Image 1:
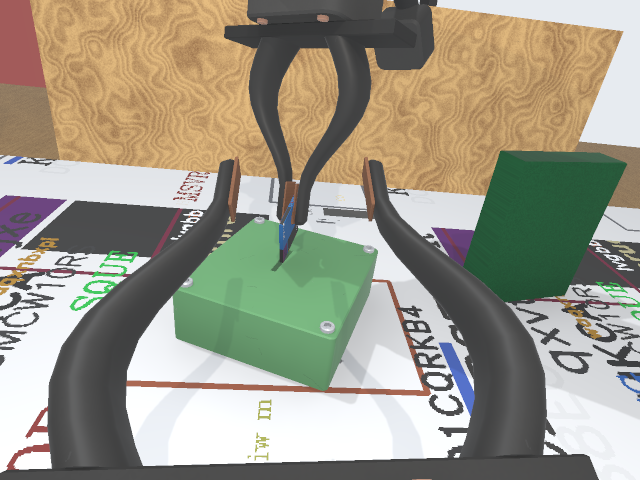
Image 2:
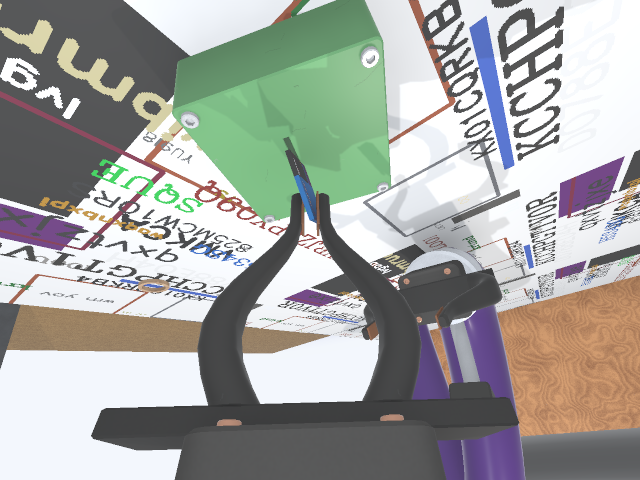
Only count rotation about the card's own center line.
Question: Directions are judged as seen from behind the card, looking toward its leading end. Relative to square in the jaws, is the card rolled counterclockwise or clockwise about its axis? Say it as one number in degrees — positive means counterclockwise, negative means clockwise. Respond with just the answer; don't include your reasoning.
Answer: 15
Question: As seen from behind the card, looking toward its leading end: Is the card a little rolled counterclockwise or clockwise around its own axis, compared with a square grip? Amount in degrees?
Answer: Counterclockwise, 15°
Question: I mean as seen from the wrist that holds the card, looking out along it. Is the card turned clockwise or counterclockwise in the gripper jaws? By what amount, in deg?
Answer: Counterclockwise, 15°
